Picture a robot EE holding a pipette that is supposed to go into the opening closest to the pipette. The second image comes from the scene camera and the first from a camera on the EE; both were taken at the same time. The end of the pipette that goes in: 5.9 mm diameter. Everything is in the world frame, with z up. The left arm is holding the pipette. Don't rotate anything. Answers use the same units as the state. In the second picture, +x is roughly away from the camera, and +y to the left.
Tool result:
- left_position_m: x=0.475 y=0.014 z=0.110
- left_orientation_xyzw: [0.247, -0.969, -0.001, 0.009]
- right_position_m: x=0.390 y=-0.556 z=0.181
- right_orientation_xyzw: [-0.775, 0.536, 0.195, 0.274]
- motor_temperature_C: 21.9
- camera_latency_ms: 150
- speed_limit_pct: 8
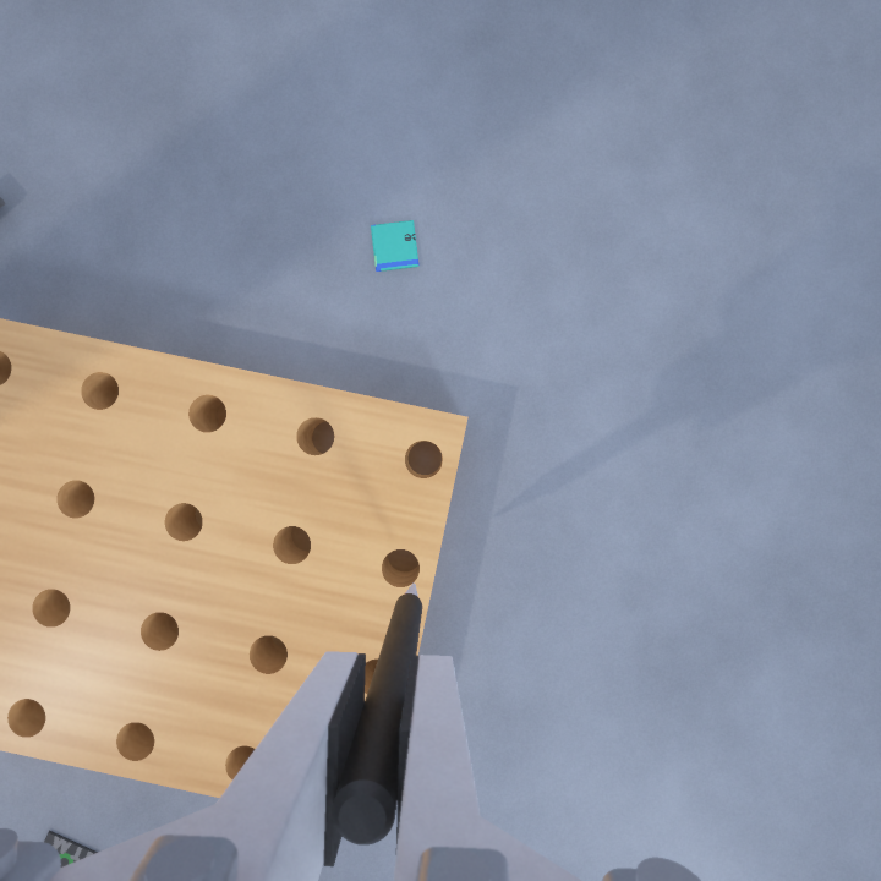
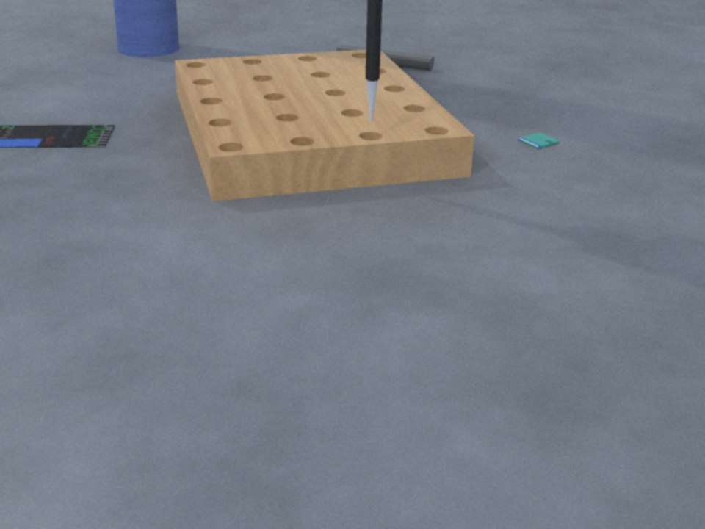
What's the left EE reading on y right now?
0.014
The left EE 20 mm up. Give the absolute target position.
x=0.475 y=0.014 z=0.130
